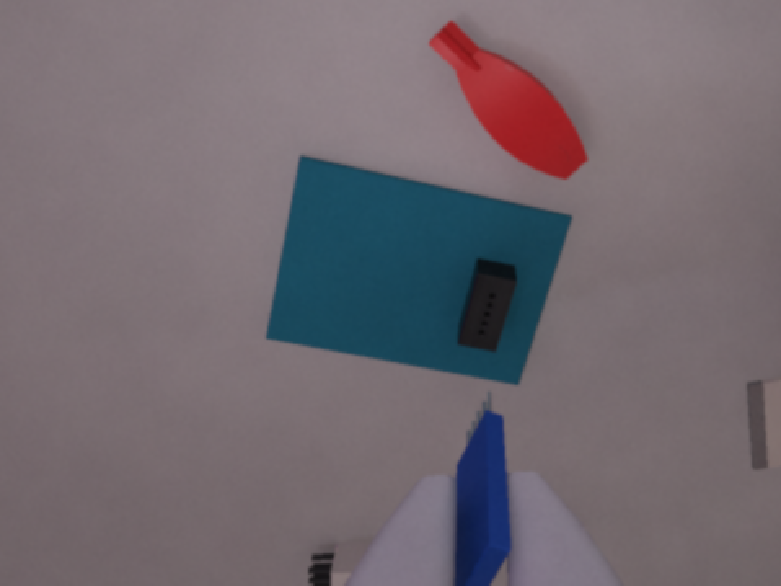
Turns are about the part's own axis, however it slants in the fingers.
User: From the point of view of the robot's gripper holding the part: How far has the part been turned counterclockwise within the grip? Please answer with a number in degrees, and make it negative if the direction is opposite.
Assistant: -24.2
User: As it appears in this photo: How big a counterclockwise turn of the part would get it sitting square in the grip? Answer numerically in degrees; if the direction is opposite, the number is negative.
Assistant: 24.2
